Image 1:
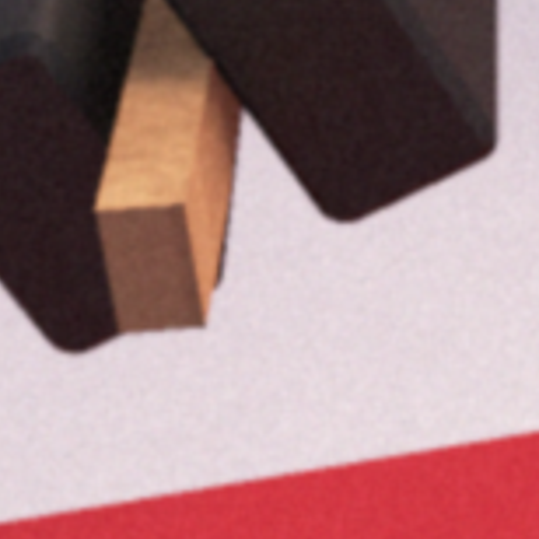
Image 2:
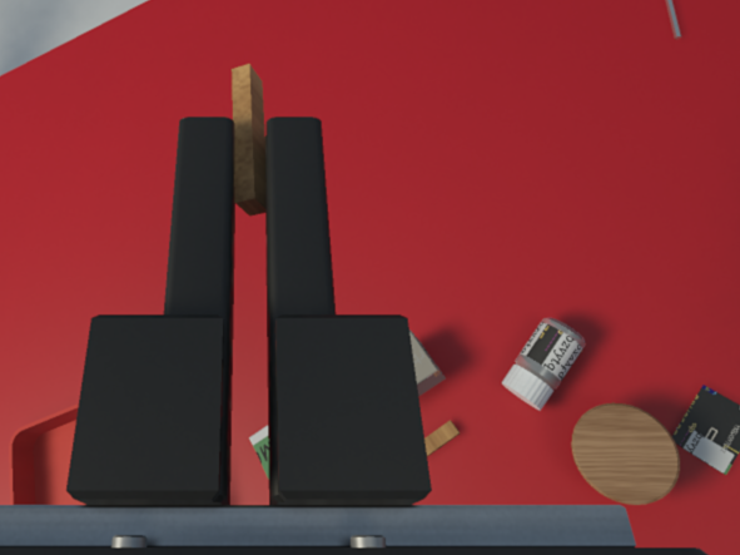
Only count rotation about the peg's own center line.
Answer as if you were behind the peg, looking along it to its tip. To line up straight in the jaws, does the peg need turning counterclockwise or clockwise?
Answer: Clockwise
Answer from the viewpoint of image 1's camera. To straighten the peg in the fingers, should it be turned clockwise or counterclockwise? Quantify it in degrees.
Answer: 24 degrees counterclockwise
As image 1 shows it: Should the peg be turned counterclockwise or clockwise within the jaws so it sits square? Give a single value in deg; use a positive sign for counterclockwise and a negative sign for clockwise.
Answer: 24
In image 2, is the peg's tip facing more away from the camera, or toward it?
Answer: Away
